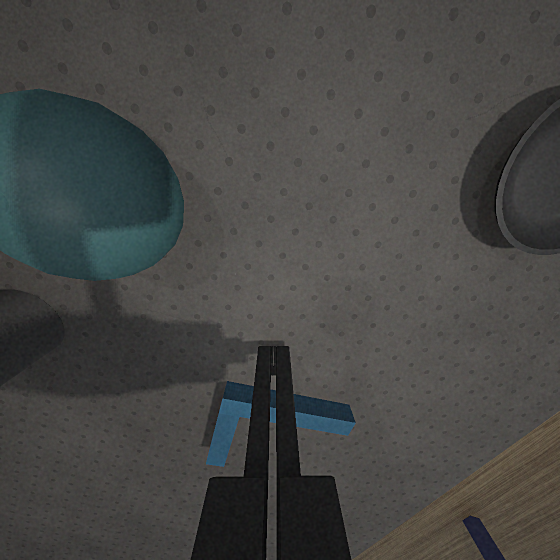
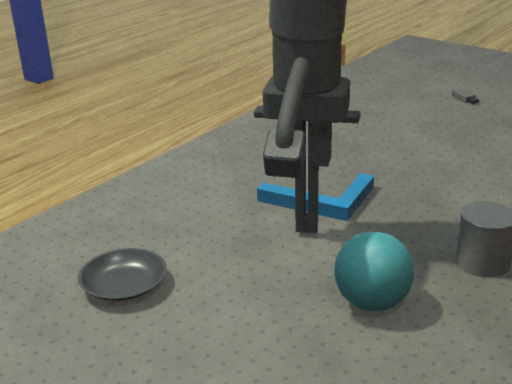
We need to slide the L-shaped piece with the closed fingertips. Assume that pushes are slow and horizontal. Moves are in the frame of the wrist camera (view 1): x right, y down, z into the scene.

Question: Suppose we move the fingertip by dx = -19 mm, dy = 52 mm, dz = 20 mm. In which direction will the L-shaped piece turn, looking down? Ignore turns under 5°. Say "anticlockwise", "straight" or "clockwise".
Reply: anticlockwise

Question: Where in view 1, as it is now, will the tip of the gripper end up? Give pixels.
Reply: [251, 407]
